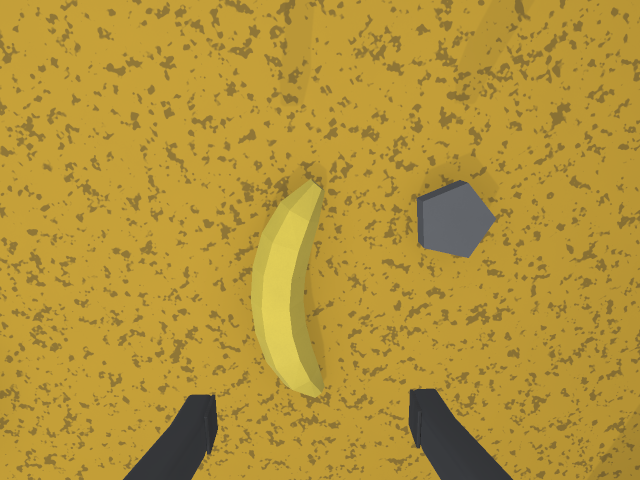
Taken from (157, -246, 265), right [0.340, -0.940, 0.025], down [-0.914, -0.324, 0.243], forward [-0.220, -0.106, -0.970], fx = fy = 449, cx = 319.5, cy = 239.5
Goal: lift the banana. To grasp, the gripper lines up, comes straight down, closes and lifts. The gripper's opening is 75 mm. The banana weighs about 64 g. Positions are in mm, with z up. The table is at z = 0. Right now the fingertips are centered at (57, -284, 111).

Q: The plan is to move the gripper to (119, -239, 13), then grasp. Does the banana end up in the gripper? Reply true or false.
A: false

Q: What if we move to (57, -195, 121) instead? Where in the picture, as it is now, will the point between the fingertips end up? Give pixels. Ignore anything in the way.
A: (72, 354)

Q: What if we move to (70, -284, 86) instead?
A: (322, 349)

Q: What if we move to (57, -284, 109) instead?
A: (313, 406)
